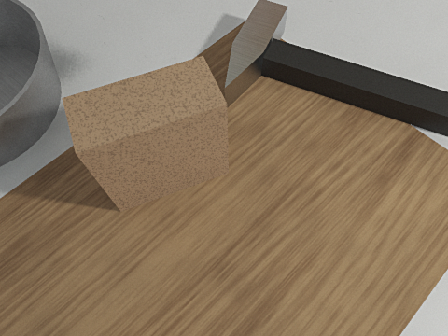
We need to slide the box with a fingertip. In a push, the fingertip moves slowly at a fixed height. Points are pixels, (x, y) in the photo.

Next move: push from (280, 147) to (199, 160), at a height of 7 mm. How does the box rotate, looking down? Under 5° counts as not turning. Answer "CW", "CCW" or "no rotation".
no rotation
